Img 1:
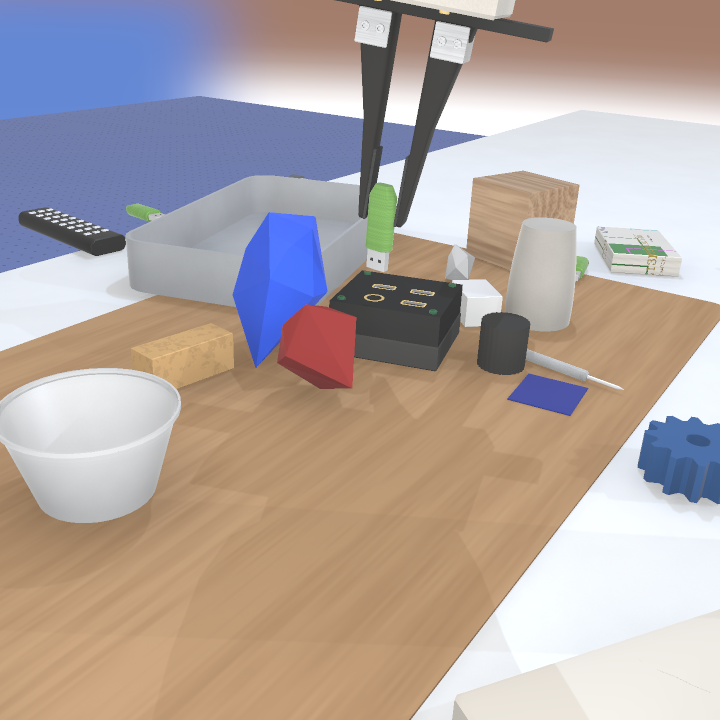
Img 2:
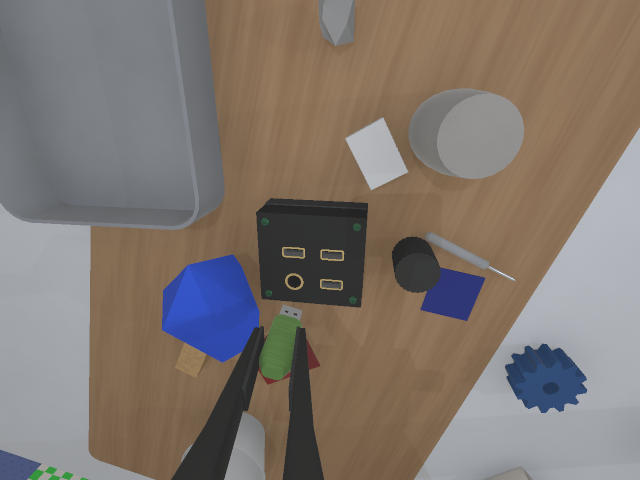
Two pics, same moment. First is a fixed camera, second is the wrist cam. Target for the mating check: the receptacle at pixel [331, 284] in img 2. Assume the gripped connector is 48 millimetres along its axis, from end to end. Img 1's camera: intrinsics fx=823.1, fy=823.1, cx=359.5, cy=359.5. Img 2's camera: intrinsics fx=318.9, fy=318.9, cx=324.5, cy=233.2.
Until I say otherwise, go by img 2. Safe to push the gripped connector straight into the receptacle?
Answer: Not yet. Tilt the gripped connector's tail end 3 deg left, pivoting on its tip. Turn it 16 deg counterclockwise, as seen from its tail end. Move the gripped connector 18 mm right and 12 mm towards the camera. Then push it straight in.

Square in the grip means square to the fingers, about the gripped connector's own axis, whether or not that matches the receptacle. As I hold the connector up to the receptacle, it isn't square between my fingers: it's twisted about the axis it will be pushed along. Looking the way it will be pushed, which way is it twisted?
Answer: Clockwise

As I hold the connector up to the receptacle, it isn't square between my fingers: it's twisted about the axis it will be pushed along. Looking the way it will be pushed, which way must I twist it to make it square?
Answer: Counterclockwise
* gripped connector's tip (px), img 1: (376, 268)
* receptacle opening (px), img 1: (413, 303)
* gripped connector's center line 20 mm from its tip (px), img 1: (379, 235)
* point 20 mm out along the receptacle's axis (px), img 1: (415, 270)
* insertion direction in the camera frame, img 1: [-0.04, 0.91, 0.42]
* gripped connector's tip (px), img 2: (291, 310)
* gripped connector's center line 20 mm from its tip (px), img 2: (285, 332)
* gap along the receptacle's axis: 21 mm
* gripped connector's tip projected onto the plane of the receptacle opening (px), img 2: (298, 292)
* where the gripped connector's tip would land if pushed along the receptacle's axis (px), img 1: (375, 302)

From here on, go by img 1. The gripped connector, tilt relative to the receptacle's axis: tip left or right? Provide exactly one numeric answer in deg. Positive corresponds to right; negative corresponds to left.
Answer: -2
